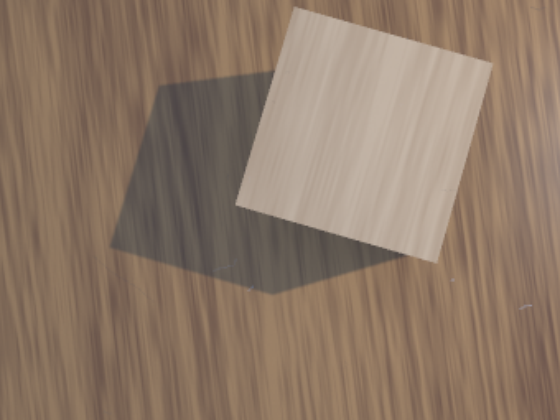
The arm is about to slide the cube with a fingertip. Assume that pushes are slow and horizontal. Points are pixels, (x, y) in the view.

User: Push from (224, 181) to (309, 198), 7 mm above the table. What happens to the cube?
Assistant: It slides, and turns counterclockwise by about 15° (seen from above).
